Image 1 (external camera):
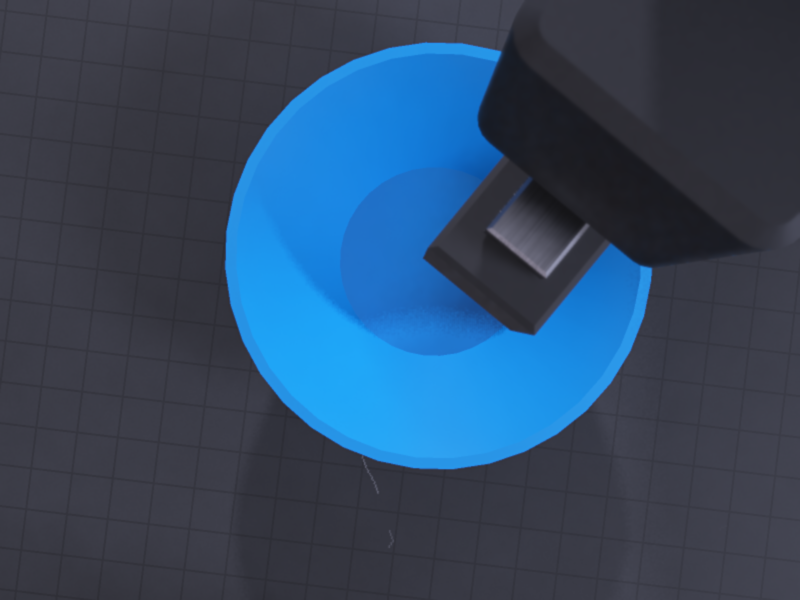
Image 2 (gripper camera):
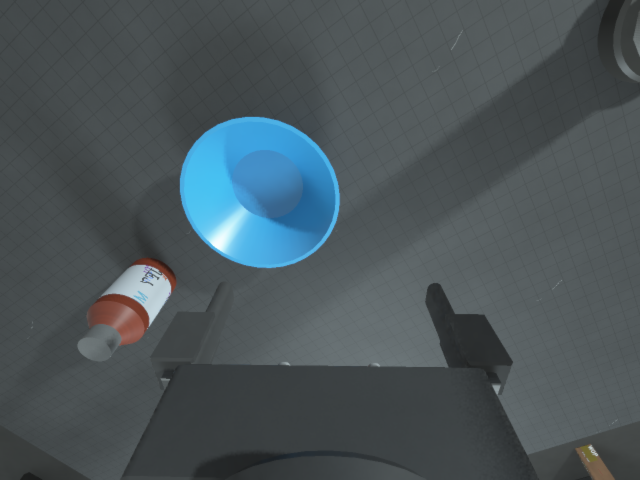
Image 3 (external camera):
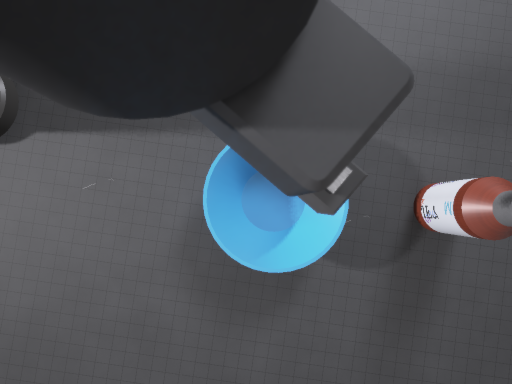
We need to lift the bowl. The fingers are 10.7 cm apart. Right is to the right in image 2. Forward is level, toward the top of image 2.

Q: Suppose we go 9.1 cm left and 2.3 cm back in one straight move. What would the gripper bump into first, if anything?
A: Nothing
